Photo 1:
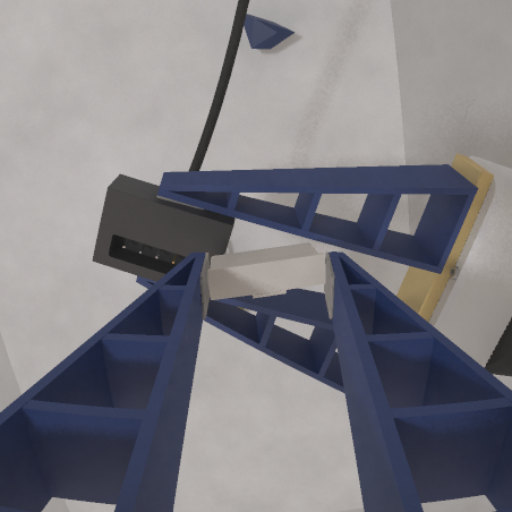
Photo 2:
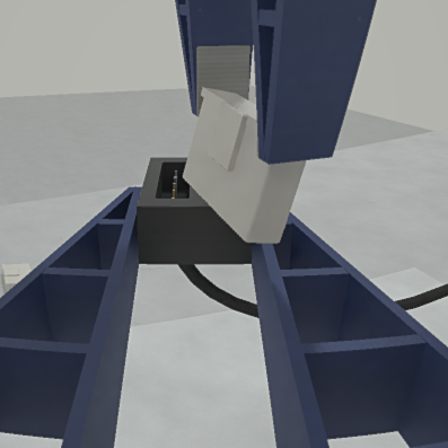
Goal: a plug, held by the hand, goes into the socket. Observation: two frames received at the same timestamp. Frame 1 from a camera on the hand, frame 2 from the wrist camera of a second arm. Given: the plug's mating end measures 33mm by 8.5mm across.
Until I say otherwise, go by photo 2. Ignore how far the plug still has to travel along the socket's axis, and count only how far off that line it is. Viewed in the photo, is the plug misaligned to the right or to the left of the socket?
Right
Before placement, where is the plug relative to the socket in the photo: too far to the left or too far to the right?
It's too far to the right.
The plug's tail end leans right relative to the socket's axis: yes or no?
yes
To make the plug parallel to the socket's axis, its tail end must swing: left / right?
left
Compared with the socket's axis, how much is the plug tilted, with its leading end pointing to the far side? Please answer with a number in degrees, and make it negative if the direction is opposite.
1
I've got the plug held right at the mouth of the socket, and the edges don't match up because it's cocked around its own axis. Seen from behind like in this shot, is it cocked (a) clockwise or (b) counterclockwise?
b
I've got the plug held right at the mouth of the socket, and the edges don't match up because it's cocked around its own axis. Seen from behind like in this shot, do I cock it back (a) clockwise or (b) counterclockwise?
a
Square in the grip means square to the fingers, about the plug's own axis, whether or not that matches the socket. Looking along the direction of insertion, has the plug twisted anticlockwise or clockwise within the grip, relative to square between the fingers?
anticlockwise
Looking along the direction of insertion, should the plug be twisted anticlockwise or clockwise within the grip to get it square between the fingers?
clockwise
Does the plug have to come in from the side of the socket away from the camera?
No
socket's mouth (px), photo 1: (155, 259)
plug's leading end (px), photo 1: (262, 261)
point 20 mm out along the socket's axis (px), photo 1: (143, 286)
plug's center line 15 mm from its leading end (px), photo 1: (265, 271)
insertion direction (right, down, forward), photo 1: [0.01, -0.28, 0.96]
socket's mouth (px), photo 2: (174, 178)
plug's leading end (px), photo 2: (226, 207)
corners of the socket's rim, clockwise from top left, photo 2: (162, 162), (190, 162), (189, 198), (154, 198)
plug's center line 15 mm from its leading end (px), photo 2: (245, 144)
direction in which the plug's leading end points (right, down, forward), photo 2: [-0.25, 0.95, 0.20]
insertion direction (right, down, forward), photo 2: [0.00, 0.98, 0.19]
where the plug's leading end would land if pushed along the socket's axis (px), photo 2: (226, 225)
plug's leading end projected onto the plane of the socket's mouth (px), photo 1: (262, 256)
